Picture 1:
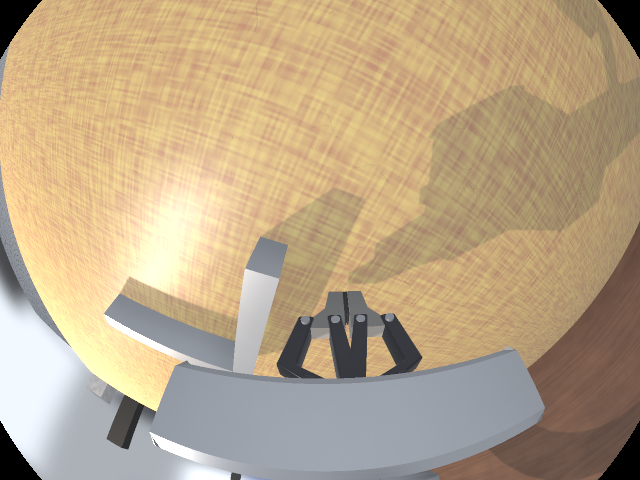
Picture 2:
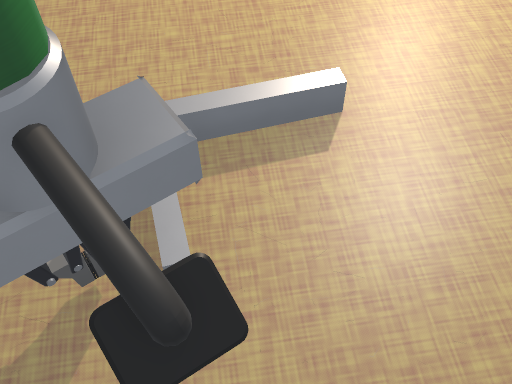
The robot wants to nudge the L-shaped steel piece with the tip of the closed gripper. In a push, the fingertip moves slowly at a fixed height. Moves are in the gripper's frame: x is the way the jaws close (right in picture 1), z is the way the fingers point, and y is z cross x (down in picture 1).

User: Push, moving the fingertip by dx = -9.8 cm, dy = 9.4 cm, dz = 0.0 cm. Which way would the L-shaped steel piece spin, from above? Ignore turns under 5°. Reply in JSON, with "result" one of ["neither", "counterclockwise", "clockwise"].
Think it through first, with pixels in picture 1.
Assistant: The push goes from [344, 296] to [234, 364].
In picture 1, it goes mostly left.
The center of mass is at [202, 333]. Projected to the push's height, it's at [204, 328].
The push's line passes below the center of mass.
Pushing left, below the center of mass, turns it clockwise.
Answer: {"result": "clockwise"}

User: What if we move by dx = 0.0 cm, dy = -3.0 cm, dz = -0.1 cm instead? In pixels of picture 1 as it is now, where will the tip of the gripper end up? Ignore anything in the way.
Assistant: [346, 255]

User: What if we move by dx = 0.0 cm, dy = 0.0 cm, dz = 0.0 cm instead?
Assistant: [344, 296]
